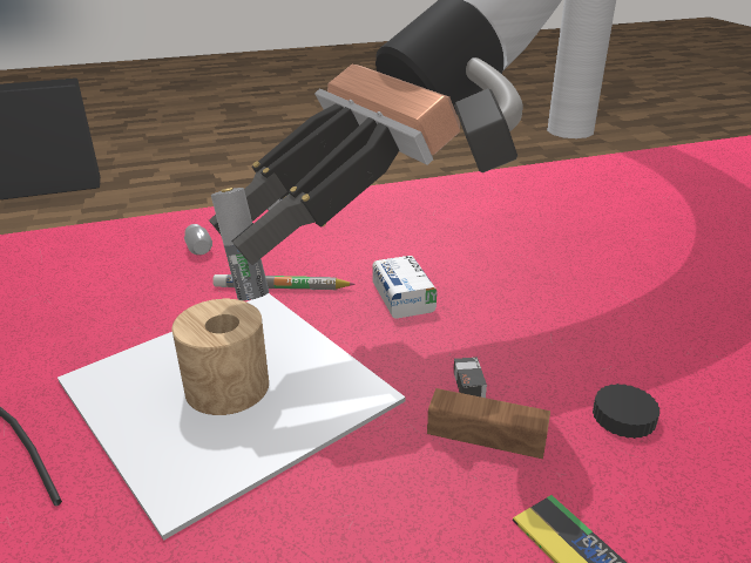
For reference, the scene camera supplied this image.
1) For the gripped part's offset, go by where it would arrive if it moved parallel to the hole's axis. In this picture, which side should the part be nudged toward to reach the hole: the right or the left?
It should be nudged toward the left.

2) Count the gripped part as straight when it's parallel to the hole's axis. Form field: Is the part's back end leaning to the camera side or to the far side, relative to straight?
The back end leans 18° to the far side.

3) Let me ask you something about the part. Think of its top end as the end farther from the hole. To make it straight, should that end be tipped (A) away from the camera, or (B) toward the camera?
B

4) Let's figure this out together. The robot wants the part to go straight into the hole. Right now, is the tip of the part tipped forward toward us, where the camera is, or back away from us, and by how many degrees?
Forward toward us, 18 degrees.

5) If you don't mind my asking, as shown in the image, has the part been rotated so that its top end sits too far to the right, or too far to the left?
Its top end sits 6° too far to the left.

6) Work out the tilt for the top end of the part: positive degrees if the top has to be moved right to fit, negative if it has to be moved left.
+6°

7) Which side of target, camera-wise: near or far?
Far.

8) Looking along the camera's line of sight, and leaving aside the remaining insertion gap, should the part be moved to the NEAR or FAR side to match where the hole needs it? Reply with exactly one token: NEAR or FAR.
NEAR
